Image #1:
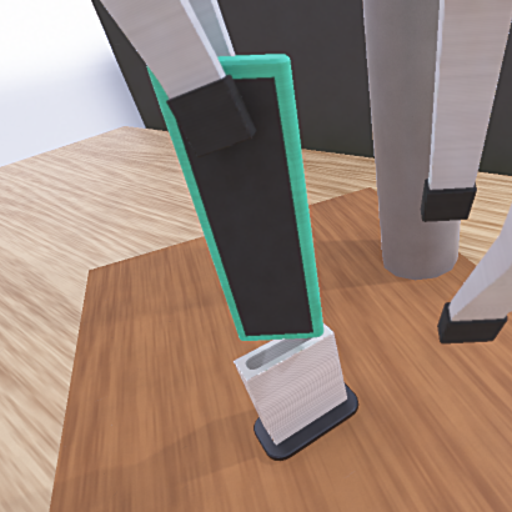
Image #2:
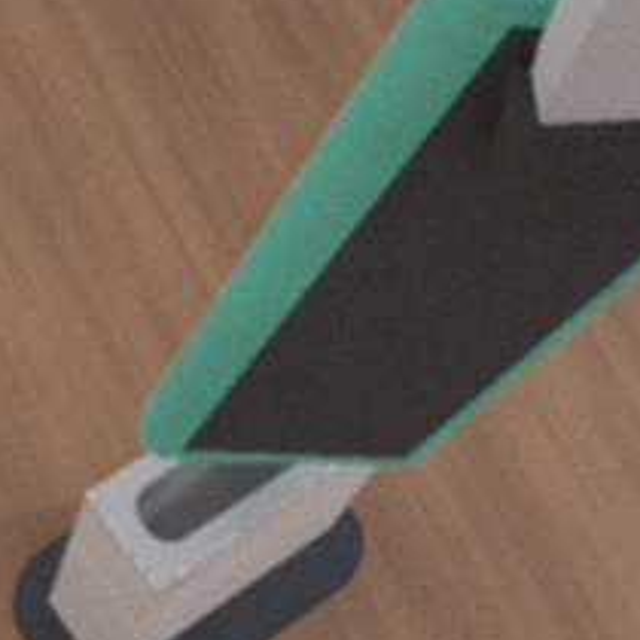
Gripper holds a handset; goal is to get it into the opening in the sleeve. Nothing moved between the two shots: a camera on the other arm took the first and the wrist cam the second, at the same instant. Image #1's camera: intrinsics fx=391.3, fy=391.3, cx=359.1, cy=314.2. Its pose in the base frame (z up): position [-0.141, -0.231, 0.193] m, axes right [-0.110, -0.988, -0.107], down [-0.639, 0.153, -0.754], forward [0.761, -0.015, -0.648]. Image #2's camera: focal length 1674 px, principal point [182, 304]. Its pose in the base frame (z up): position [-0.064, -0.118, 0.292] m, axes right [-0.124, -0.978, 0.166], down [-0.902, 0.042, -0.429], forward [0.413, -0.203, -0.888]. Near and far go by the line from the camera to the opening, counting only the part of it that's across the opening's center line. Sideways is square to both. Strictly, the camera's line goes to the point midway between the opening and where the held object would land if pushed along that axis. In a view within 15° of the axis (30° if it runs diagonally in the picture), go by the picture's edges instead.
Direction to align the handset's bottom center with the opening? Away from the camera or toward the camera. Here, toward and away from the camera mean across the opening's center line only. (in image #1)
away
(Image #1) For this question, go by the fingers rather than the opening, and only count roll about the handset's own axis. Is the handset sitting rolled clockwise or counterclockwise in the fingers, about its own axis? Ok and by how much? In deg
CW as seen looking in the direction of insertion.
1° counterclockwise
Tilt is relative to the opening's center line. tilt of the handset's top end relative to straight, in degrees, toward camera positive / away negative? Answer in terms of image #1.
+4°
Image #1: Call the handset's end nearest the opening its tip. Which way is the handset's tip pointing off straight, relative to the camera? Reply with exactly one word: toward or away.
away
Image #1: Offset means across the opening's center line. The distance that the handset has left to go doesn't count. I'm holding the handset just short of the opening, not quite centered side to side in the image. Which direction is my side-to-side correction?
Leftward.
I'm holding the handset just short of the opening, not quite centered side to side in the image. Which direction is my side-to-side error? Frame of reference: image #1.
Rightward.
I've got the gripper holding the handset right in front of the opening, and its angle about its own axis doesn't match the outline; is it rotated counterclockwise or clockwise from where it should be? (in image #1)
It's rotated 33° clockwise from where it should be.
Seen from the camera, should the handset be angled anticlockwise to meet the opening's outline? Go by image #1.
Yes
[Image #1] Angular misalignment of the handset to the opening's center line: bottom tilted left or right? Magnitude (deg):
4° left
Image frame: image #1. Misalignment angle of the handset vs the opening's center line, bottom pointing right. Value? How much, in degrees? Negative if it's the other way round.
-4
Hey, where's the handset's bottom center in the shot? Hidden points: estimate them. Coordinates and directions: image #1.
[282, 334]
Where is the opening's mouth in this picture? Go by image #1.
[284, 346]
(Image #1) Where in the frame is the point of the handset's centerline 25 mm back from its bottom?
[274, 300]
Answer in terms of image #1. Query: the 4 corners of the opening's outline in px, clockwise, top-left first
[243, 361], [314, 323], [323, 332], [250, 372]
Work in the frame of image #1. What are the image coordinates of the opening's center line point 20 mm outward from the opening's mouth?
[276, 321]
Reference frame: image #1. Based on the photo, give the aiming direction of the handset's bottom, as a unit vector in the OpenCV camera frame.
[0.03, 0.73, 0.68]
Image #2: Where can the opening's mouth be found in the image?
[259, 449]
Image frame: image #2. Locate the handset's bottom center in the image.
[282, 434]
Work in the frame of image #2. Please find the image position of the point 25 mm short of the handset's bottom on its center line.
[332, 380]
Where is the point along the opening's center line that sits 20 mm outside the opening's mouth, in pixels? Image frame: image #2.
[285, 405]
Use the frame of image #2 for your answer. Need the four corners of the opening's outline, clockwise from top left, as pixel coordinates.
[124, 499], [347, 353], [387, 403], [163, 553]
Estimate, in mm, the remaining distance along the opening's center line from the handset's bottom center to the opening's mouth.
11.1 mm
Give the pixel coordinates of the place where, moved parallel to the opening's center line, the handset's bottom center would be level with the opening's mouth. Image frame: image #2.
[268, 458]
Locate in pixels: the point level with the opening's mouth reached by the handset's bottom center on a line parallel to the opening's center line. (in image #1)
[286, 347]
